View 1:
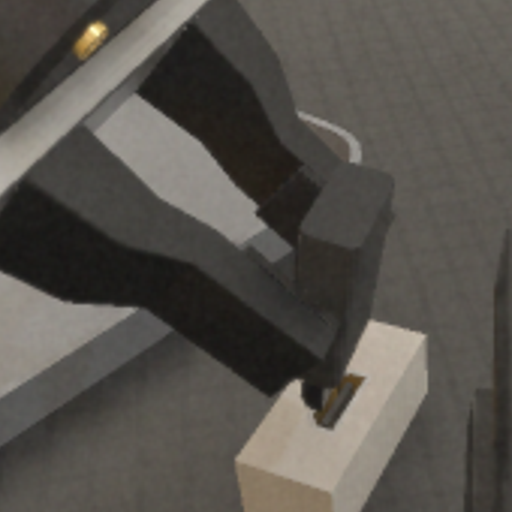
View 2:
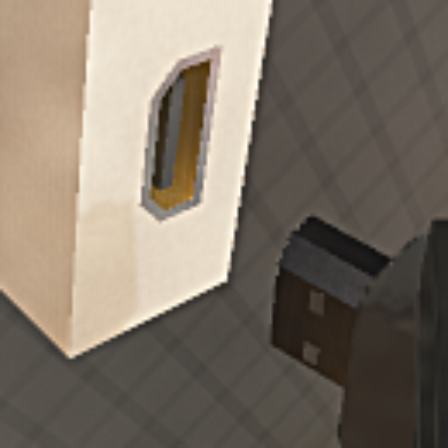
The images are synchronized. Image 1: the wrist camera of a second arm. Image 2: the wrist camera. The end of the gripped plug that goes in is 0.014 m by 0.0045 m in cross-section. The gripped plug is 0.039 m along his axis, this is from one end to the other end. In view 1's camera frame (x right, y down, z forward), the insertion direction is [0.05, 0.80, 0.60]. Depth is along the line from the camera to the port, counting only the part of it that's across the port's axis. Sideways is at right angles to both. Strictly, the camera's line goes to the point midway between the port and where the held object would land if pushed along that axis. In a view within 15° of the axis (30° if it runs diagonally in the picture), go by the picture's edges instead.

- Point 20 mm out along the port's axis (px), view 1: [329, 317]
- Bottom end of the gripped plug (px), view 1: [322, 380]
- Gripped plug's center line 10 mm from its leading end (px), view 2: [387, 346]
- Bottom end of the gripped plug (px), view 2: [287, 288]
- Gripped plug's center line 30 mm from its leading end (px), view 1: [342, 248]
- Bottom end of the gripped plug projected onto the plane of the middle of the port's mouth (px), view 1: [328, 432]
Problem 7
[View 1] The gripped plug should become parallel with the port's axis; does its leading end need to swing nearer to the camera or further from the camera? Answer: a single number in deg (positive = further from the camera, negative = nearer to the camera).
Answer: -5
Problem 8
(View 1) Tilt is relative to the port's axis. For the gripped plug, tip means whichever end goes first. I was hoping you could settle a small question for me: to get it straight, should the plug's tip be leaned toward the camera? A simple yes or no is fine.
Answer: Yes
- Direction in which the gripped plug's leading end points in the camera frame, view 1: [-0.13, 0.75, 0.64]
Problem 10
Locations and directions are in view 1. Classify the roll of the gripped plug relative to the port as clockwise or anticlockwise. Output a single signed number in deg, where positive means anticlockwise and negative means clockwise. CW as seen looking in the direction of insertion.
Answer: 7
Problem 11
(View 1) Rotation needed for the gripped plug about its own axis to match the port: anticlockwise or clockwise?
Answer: Clockwise
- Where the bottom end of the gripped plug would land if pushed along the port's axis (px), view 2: [187, 206]
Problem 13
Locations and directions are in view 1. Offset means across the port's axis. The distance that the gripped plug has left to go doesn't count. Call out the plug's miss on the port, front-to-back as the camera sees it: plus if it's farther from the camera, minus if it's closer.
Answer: -7.9 mm
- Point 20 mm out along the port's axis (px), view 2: [347, 273]
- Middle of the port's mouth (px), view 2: [178, 140]
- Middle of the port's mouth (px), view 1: [337, 399]
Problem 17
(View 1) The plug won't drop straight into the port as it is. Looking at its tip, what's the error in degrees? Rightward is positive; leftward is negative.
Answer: -10°
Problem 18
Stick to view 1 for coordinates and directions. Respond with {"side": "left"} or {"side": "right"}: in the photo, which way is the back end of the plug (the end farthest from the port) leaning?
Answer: {"side": "right"}
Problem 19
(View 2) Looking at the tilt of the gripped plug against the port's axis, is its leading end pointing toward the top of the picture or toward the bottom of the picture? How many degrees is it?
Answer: Down, 9 degrees
